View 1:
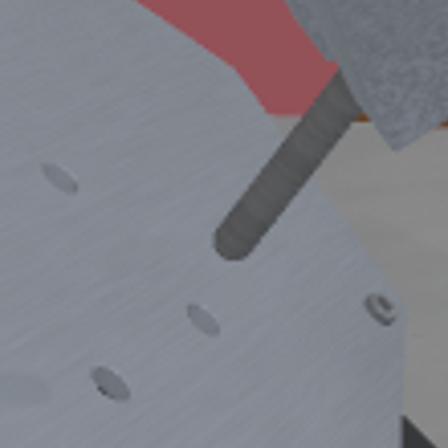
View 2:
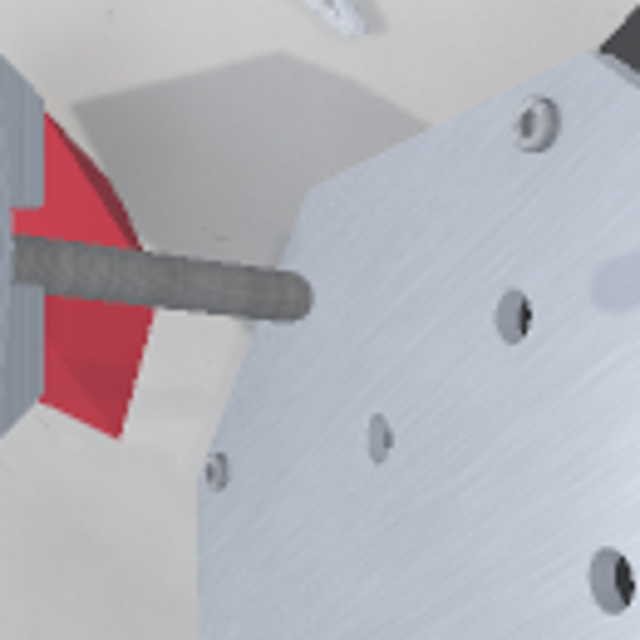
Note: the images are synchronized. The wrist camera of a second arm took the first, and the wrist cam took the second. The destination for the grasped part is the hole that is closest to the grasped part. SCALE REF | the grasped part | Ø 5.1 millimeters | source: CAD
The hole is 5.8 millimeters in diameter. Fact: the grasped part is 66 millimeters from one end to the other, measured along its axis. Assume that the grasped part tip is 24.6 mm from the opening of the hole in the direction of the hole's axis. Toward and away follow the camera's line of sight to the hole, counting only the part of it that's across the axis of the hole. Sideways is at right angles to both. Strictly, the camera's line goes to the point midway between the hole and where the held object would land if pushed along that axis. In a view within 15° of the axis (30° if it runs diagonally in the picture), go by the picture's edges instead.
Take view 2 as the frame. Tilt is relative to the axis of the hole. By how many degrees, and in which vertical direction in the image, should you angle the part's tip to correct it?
2.5° up
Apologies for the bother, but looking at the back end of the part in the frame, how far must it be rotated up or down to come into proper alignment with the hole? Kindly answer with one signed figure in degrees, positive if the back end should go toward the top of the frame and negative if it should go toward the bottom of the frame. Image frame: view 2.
-2.5°
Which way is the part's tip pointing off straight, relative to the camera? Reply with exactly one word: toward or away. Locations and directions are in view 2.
away
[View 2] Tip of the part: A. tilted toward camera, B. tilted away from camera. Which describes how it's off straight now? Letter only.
B
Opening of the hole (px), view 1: (112,383)
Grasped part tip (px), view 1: (223,254)
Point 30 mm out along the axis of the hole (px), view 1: (250,223)
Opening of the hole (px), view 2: (510,316)
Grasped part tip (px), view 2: (307,299)
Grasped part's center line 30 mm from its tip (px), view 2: (30,264)
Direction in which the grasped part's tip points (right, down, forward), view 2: [0.89, 0.12, 0.44]
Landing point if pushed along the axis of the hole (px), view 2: (512,315)
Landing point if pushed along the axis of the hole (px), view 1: (111,383)
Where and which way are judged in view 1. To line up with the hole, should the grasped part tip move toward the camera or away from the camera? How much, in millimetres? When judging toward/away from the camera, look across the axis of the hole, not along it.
Away, 0.2 mm
